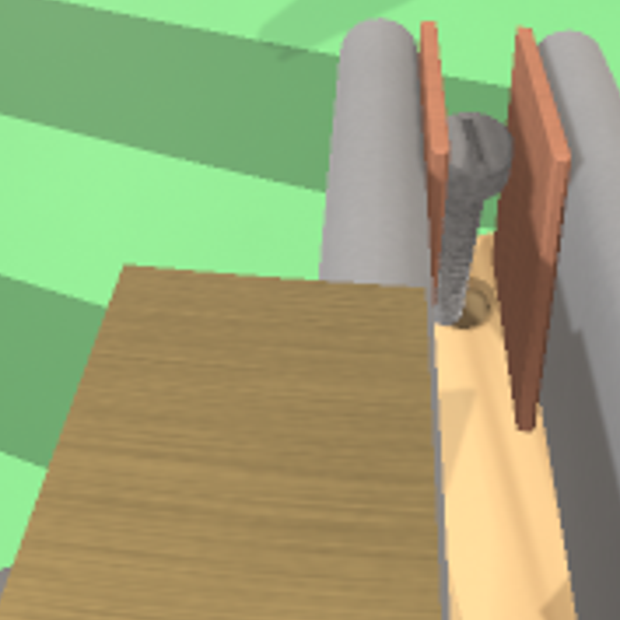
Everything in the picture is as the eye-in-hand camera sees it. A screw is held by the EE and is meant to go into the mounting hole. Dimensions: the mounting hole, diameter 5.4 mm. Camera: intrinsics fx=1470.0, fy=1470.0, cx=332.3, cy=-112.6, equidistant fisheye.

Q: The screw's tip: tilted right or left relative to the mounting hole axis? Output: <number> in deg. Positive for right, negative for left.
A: -11
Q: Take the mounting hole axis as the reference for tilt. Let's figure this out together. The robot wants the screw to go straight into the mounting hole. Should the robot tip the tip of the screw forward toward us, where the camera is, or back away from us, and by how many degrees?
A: Forward toward us, 2 degrees.
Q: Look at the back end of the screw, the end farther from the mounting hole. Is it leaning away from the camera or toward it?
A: Toward it
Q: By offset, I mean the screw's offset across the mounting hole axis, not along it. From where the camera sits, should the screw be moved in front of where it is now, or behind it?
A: behind
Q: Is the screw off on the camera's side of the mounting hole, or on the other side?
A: the camera's side
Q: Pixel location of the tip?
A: (443, 310)
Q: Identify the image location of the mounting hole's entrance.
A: (463, 303)
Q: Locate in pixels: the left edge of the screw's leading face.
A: (424, 311)
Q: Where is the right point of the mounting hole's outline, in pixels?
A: (488, 299)
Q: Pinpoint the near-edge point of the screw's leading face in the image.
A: (445, 326)
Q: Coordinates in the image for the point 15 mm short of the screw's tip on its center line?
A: (458, 225)
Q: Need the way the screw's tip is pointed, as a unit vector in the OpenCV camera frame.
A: [-0.04, 0.76, 0.65]
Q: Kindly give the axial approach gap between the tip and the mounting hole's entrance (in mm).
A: 4
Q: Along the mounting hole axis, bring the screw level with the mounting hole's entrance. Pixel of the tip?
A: (446, 330)
